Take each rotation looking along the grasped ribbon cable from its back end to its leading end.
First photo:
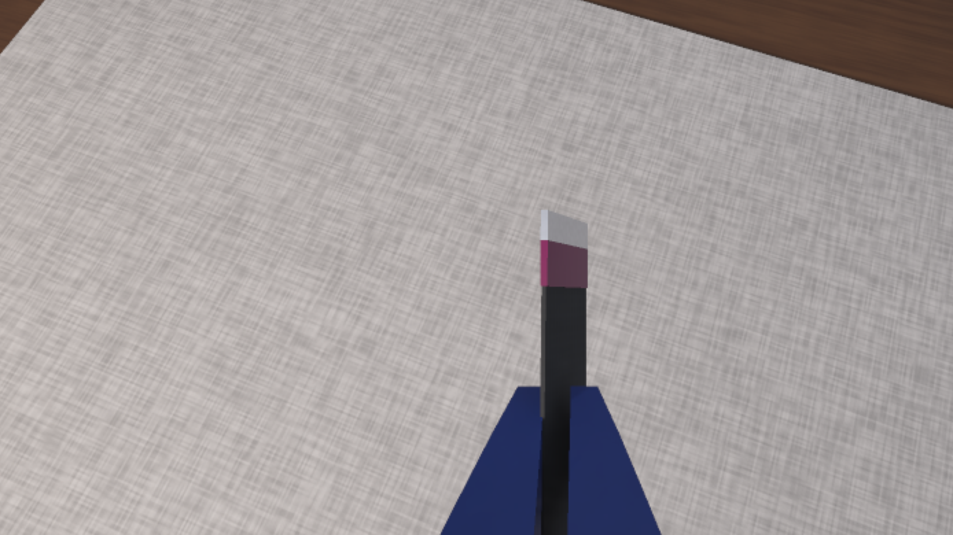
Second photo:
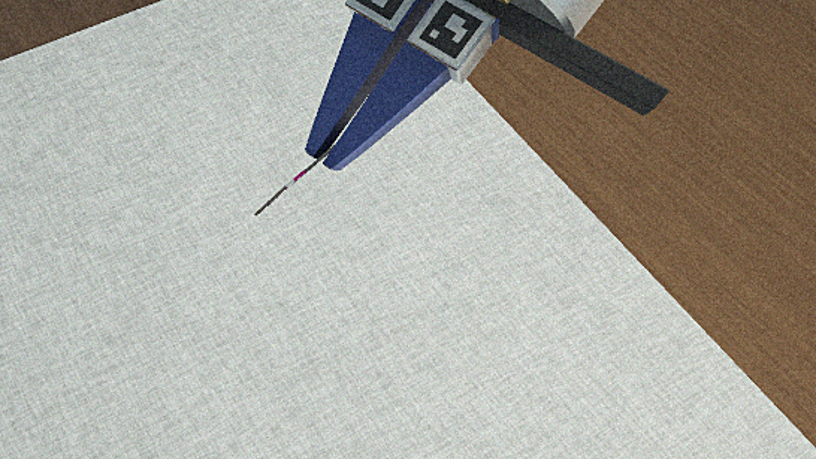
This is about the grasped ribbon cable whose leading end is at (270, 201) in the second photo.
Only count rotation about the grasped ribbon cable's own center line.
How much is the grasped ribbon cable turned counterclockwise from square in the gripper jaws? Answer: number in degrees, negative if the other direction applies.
17.2
